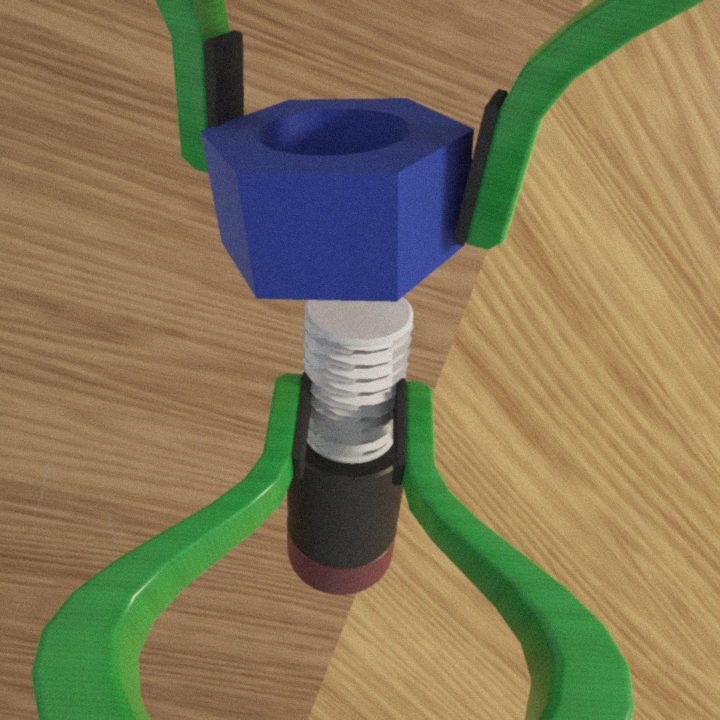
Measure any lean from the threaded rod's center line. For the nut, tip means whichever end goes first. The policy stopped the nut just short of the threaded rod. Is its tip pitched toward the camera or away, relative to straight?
Its tip is pitched toward the camera.
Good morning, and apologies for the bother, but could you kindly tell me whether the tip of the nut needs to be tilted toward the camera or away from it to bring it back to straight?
Away
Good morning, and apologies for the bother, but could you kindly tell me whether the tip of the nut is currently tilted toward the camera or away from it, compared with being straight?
Toward
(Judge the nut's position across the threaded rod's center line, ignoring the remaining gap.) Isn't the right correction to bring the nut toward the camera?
No
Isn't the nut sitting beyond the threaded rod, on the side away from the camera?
No
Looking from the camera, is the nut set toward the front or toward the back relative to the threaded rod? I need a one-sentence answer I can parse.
It is set toward the front.
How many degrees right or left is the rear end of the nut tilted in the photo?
5.9° left.
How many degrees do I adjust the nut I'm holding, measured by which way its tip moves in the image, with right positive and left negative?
-5.9°
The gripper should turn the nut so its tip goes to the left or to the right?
So the tip goes to the left.
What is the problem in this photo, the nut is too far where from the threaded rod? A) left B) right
A
